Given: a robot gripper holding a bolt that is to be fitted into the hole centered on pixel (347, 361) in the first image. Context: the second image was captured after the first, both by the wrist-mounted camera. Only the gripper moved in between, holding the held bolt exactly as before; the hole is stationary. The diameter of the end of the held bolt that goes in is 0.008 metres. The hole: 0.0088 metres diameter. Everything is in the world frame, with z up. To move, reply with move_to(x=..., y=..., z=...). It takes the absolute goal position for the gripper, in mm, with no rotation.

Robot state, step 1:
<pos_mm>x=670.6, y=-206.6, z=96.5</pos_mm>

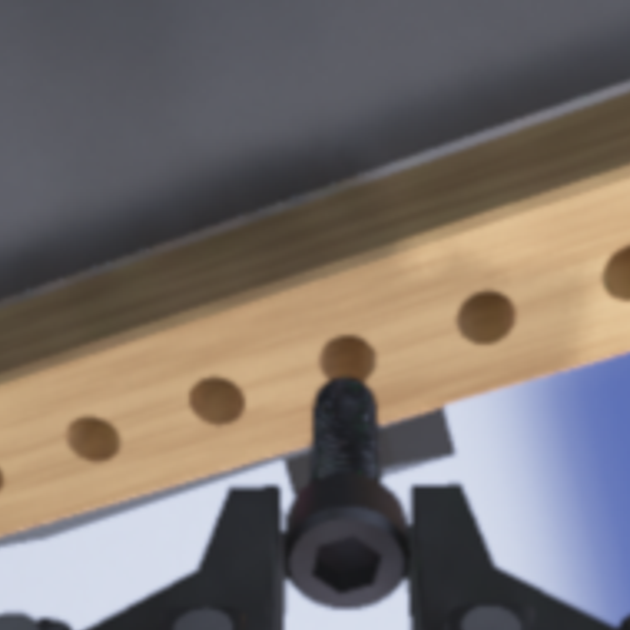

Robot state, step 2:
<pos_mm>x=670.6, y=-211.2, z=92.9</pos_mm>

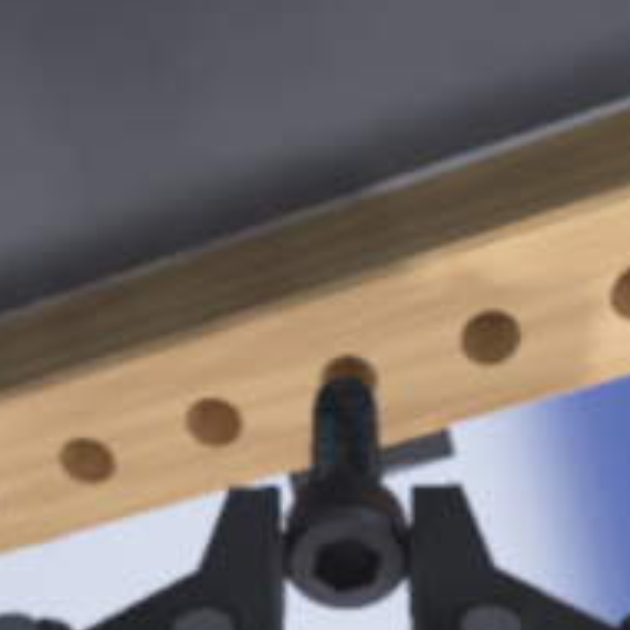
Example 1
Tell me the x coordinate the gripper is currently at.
670.6 mm
